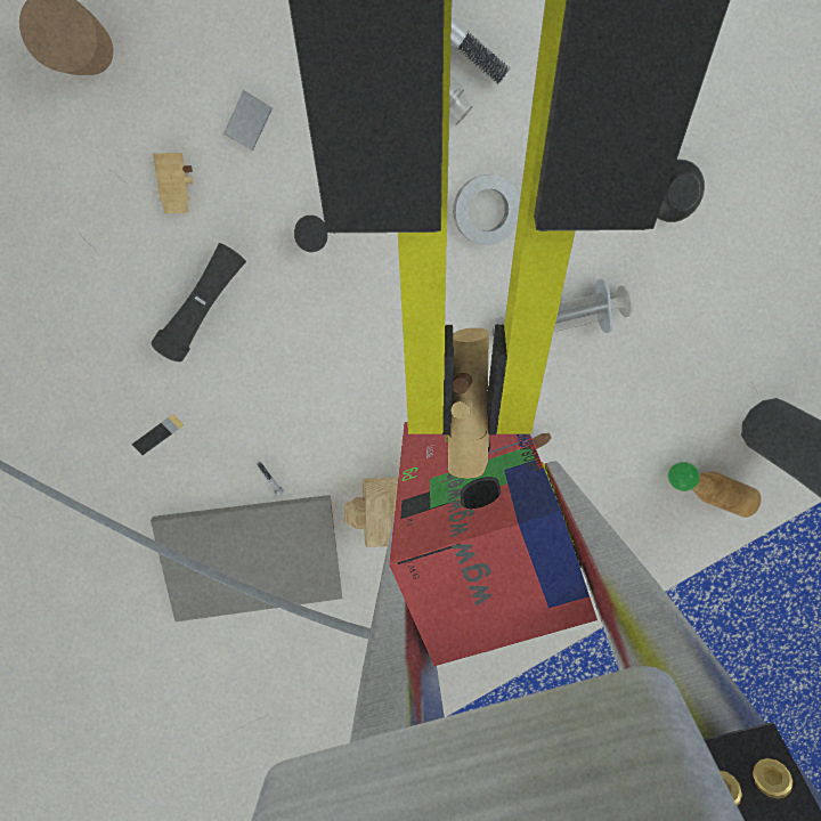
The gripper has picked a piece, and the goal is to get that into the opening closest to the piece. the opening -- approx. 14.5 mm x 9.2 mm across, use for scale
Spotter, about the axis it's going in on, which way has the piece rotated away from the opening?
Clockwise
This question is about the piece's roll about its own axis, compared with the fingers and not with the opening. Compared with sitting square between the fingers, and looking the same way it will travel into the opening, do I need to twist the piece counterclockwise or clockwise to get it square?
counterclockwise
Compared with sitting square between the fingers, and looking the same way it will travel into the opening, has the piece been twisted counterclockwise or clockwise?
clockwise
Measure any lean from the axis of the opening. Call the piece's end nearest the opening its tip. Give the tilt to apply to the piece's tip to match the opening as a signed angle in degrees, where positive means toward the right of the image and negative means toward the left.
+19.9°
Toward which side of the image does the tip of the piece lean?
Left
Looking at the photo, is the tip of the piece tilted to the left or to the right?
To the left.
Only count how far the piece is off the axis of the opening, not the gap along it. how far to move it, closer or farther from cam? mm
farther, 3.8 mm
